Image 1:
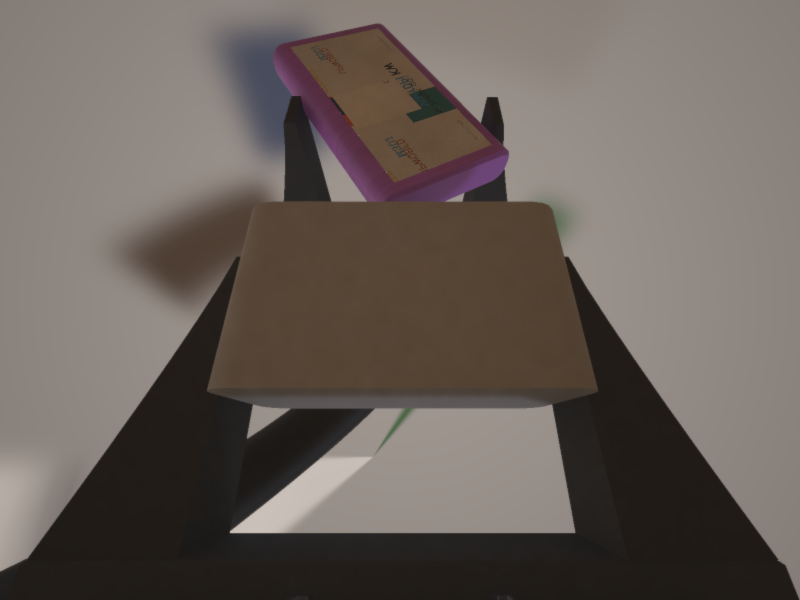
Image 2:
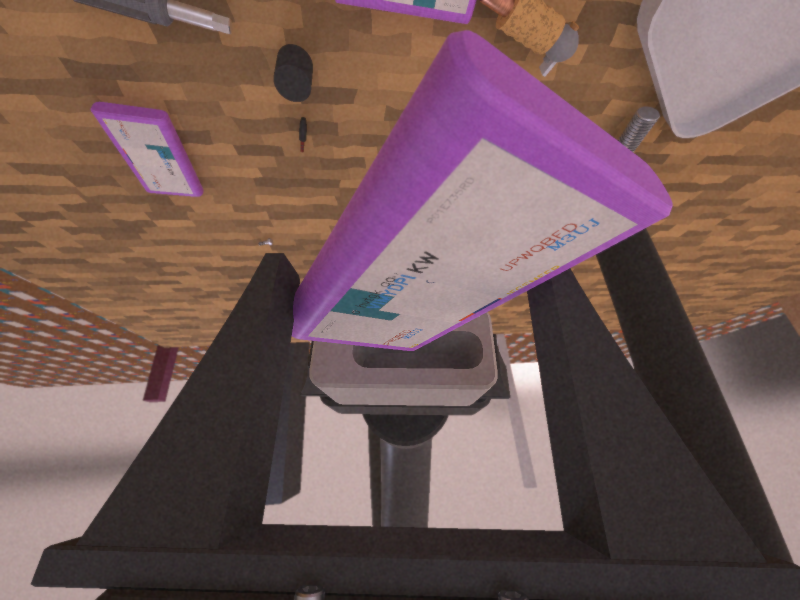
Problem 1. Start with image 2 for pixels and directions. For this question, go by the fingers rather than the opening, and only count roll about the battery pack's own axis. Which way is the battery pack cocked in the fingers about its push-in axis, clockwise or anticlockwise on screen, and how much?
anticlockwise, 5.6°
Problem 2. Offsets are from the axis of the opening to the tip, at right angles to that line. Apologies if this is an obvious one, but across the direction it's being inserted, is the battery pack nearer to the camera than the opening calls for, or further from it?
further
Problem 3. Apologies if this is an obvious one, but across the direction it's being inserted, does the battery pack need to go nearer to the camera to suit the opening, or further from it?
nearer
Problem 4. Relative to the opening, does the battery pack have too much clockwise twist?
No.
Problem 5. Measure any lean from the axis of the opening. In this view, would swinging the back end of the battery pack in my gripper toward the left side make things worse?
No
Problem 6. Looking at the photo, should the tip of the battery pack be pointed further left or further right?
It should be pointed further right.
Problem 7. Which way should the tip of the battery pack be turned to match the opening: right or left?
Right
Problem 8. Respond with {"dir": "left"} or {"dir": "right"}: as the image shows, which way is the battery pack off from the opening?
{"dir": "left"}
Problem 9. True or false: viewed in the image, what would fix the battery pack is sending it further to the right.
True
